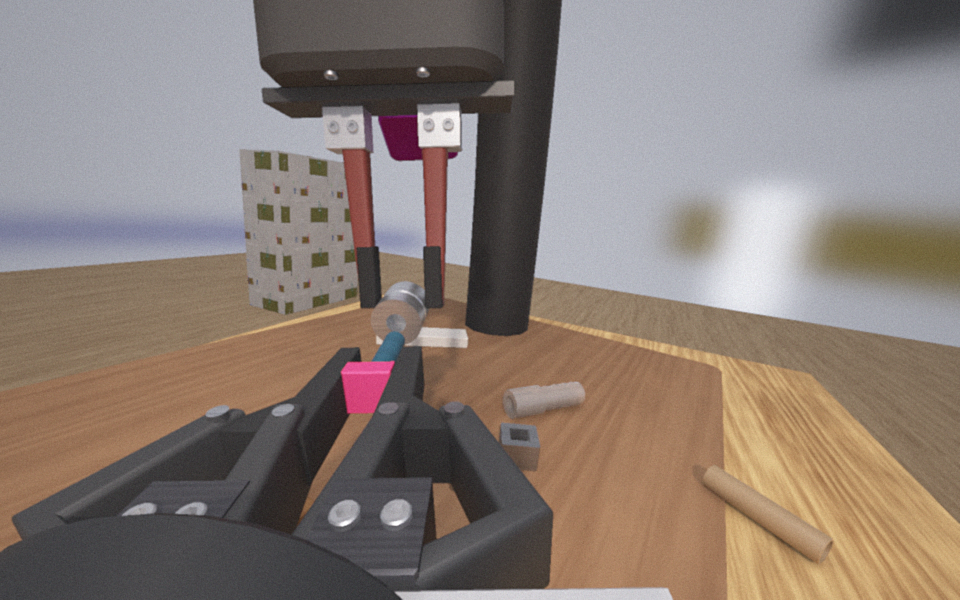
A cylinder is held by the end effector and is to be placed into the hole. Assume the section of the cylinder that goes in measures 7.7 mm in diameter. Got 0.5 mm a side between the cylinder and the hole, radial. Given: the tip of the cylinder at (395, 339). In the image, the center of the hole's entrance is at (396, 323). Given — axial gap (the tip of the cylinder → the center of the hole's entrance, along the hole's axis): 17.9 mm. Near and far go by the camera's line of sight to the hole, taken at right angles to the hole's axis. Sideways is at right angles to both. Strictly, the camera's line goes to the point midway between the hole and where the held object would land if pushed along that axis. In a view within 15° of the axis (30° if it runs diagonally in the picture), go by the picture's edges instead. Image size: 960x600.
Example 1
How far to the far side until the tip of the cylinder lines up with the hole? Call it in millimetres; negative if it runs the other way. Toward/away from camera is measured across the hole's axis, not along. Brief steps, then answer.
Tip at (395, 339), hole at (396, 323)
Gap along the axis ≈ 17.9 mm
Pushed straight in, it lands at (405, 319)
Its miss has a component of 7.4 px to the near side
Scale that way ≈ 2.04 px/mm
Offset = 7.4 / 2.04 = 3.6 mm
=> 3.6

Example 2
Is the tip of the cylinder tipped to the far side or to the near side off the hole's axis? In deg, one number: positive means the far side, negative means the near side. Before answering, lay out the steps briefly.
If it were straight, the cylinder would be seen about 32° from end-on
It's seen about 27° from end-on
Its rear end leans 32 - 27 = 5° to the near side, so its tip points to the far side
=> 5

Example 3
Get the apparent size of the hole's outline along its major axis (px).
20 px

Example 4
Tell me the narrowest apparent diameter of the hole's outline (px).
17 px

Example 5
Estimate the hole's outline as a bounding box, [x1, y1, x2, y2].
[386, 314, 405, 331]

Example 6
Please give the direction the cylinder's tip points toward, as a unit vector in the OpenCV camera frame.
[0.00, -0.32, 0.95]

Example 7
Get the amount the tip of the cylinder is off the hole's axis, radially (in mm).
4.7 mm
